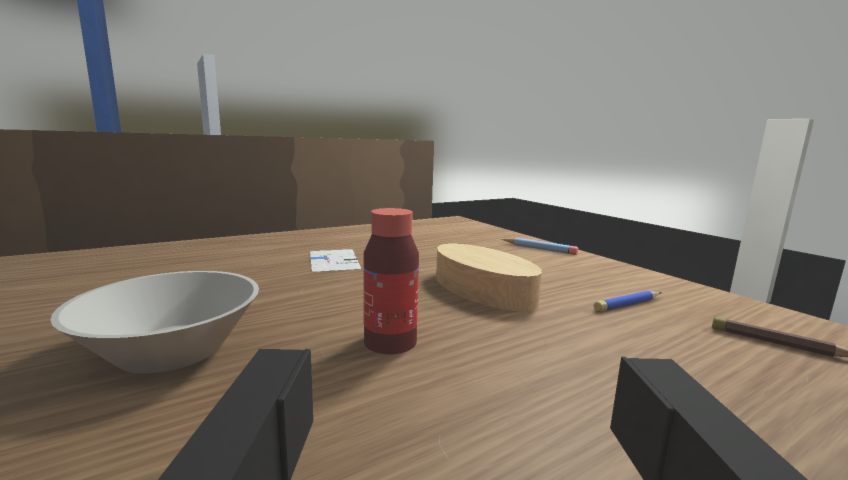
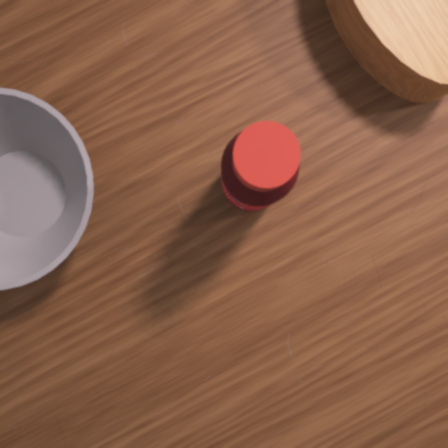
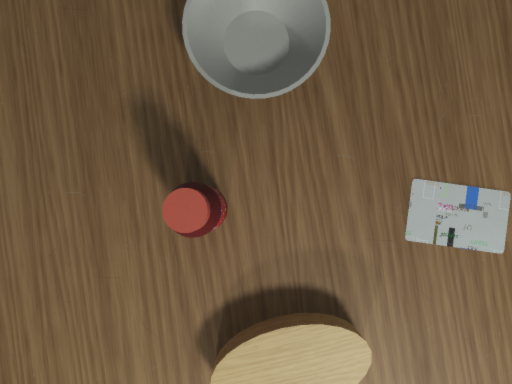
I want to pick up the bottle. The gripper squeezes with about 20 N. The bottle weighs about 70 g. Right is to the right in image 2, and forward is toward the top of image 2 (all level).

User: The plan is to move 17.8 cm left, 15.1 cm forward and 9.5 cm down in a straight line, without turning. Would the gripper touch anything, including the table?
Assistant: Yes
